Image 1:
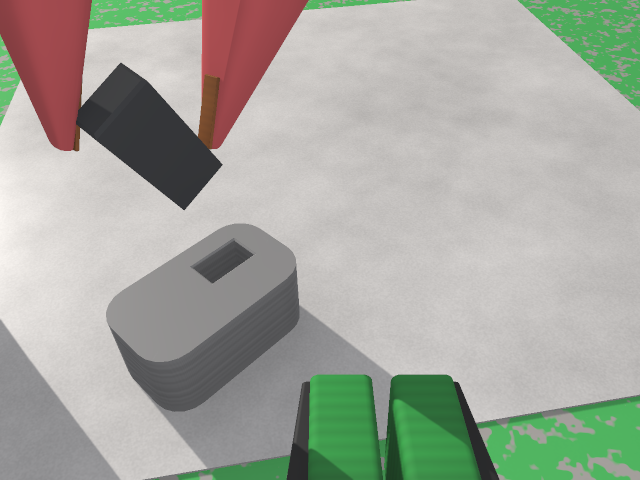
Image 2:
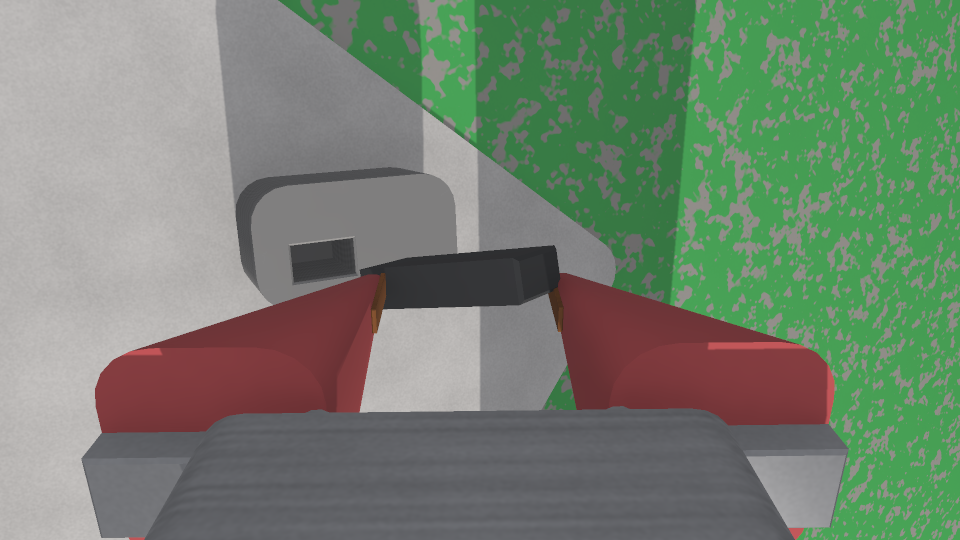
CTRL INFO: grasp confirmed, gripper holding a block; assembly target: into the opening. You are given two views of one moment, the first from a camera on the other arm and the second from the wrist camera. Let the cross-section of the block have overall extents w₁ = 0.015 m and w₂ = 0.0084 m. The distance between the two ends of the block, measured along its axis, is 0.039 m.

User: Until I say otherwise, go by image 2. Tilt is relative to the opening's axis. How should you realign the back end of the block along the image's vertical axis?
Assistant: Tilt it down

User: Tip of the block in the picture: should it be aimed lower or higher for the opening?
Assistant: higher

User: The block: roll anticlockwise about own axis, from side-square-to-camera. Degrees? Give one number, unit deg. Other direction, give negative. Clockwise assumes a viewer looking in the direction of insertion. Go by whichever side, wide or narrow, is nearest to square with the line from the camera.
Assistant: 9

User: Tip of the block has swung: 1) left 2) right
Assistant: 1

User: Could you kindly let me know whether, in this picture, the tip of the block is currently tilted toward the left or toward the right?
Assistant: The tip is tilted toward the left.

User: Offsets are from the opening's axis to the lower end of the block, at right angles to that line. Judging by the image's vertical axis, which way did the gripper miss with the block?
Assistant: Up

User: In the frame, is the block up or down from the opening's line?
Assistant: It's up from the line in the frame.

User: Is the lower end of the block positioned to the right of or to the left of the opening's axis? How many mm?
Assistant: right, 4.5 mm
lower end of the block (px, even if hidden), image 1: (193, 180)
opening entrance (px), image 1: (223, 260)
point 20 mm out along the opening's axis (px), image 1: (213, 208)
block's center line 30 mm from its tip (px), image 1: (130, 121)
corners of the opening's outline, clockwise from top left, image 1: (192, 266), (233, 239), (253, 253), (212, 282)
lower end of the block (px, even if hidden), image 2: (384, 282)
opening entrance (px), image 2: (324, 260)
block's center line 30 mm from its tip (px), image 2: (501, 276)
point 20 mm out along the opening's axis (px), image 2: (347, 276)
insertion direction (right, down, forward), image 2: [-0.45, -0.20, 0.87]
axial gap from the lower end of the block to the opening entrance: 32.6 mm
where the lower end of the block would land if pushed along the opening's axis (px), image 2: (341, 255)
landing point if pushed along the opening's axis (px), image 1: (212, 269)
